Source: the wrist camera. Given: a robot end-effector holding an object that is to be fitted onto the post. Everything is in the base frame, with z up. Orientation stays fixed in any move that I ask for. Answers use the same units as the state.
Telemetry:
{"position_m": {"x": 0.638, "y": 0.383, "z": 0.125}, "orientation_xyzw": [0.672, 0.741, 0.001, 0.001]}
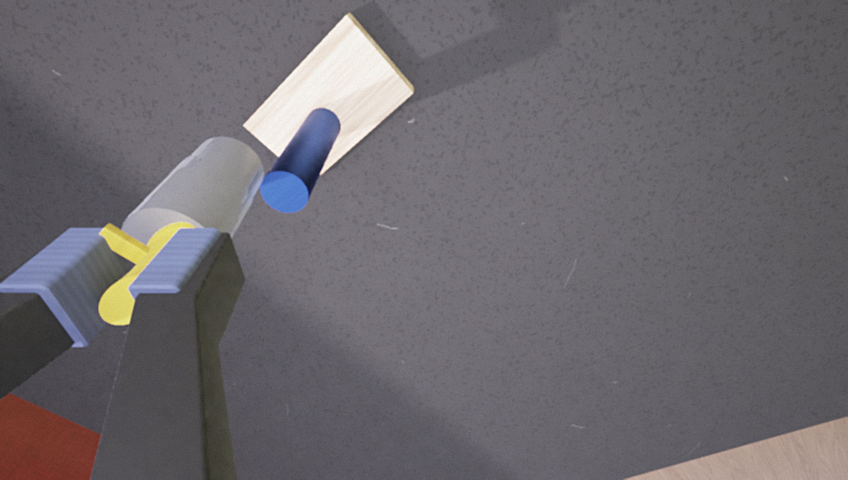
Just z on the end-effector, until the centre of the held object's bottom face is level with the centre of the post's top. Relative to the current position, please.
{"x": 0.000, "y": 0.000, "z": -0.003}
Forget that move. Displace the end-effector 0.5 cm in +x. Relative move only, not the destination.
{"x": 0.005, "y": 0.000, "z": 0.000}
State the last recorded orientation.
[0.672, 0.741, 0.001, 0.001]
